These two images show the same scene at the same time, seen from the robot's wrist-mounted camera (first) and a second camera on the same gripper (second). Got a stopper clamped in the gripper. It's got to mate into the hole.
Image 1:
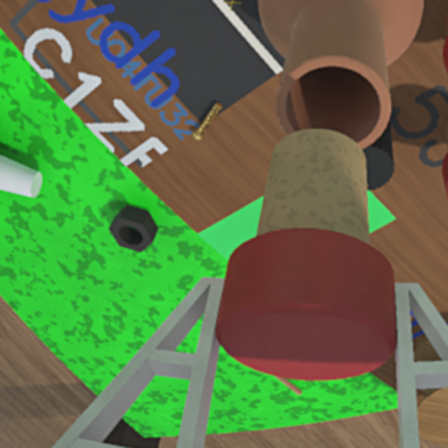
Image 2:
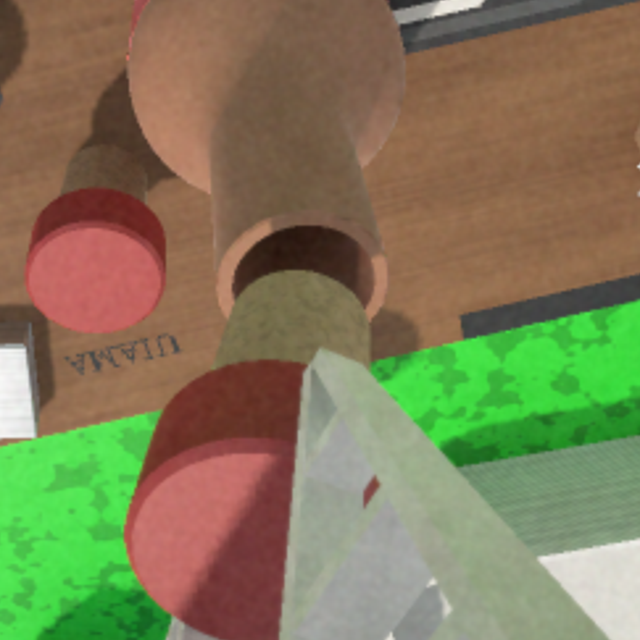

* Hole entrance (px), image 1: (333, 108)
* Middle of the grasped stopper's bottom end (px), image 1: (318, 162)
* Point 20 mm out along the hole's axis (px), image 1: (329, 163)
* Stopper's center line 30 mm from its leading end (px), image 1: (308, 297)
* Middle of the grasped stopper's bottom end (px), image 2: (299, 331)
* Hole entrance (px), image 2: (304, 285)
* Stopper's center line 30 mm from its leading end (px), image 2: (273, 488)
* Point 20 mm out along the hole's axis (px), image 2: (320, 377)
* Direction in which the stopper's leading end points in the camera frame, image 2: [0.05, -0.48, 0.88]
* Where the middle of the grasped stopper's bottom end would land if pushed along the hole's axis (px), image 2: (288, 265)
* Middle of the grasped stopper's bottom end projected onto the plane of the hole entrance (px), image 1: (322, 122)
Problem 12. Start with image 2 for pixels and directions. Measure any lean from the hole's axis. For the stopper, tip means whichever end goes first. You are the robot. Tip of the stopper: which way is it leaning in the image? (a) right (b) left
a
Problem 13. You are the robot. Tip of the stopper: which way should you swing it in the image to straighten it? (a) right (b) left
b
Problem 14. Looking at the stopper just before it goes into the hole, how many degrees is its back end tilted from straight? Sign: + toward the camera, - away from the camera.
+7°
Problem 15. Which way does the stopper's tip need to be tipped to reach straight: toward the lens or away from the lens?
Toward the lens, by 7°.
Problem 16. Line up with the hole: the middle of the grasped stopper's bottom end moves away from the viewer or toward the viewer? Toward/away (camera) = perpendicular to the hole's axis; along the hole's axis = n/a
Away
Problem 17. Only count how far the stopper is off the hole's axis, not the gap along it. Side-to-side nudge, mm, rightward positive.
1.7 mm
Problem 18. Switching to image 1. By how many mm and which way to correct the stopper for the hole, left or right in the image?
2.0 mm right
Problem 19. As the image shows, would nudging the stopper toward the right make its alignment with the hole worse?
No
